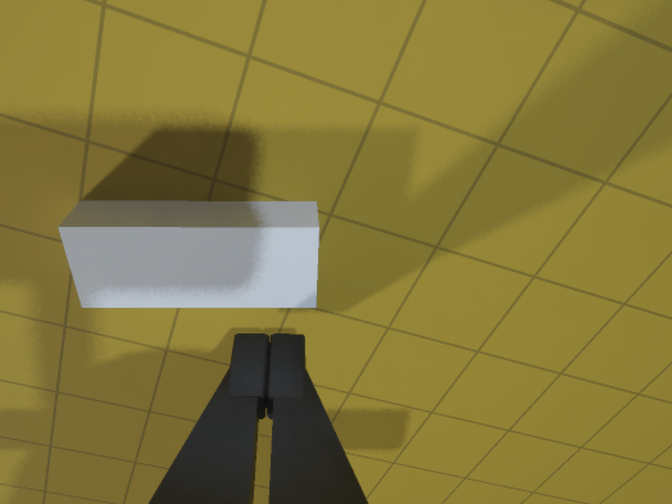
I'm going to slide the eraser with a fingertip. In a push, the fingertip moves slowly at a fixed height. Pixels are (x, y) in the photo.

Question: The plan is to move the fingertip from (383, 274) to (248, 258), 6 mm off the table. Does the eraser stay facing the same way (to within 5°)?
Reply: Yes
